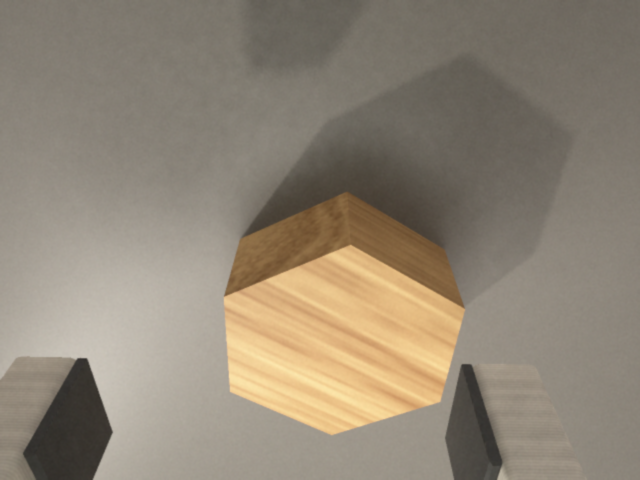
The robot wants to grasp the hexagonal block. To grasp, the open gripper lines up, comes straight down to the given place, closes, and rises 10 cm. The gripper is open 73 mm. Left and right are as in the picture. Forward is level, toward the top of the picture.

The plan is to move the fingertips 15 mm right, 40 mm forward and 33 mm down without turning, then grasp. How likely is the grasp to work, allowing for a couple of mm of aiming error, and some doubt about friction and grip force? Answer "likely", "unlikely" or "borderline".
unlikely

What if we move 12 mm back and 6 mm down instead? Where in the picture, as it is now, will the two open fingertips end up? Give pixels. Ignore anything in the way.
(123, 410) and (439, 416)

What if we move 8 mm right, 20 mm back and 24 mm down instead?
(180, 377) and (451, 381)
